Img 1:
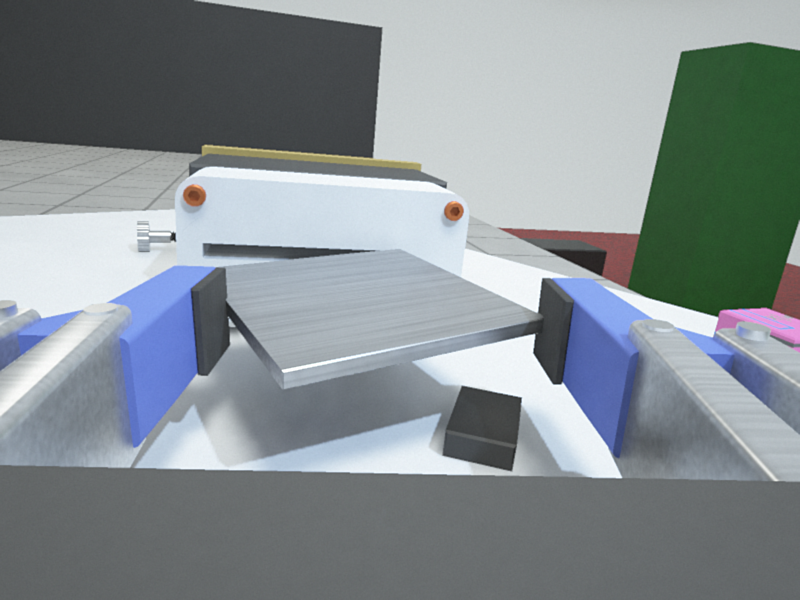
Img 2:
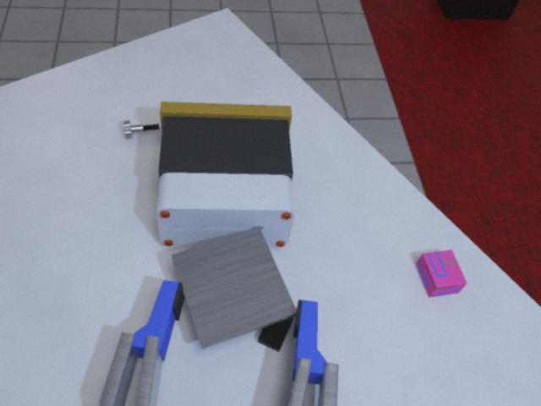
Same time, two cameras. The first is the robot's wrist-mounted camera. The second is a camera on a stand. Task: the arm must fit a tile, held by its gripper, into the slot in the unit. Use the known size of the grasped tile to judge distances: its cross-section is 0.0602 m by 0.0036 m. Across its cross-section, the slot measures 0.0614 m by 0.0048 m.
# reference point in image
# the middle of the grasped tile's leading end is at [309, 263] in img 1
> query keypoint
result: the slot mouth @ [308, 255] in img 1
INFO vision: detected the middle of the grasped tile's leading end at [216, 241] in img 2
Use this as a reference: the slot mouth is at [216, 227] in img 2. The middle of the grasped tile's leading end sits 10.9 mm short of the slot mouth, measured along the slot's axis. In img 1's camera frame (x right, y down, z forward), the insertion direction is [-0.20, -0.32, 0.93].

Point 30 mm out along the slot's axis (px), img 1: [313, 283]
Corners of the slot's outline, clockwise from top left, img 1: [202, 242], [405, 251], [404, 266], [202, 258]
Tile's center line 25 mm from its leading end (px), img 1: [346, 289]
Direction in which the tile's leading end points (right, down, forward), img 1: [-0.51, -0.31, 0.80]
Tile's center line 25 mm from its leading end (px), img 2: [228, 274]
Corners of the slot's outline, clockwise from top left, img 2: [169, 225], [262, 226], [262, 230], [169, 229]
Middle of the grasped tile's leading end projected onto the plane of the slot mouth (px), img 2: [216, 227]
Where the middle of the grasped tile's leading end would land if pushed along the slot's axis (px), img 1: [308, 254]
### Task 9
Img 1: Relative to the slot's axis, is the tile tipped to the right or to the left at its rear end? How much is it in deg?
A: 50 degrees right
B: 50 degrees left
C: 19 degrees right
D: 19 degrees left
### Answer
C
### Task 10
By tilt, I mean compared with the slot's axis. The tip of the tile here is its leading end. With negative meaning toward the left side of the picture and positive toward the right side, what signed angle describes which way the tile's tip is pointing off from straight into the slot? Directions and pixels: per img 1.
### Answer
-19°
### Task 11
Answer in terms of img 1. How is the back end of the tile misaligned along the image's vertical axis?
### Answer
Tilted down
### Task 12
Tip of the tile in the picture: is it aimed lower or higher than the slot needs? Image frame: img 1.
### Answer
higher
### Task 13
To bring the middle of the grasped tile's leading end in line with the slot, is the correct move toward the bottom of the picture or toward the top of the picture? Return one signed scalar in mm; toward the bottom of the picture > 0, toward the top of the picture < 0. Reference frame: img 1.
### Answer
0
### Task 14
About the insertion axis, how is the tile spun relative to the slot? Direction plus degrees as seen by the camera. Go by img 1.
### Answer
CCW 3°
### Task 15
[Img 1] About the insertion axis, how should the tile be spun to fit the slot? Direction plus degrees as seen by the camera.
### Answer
CW 3°
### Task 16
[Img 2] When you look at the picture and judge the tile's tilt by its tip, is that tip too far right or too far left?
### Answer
The tip is too far left.
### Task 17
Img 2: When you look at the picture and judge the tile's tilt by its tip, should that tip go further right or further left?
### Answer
The tip should go further right.
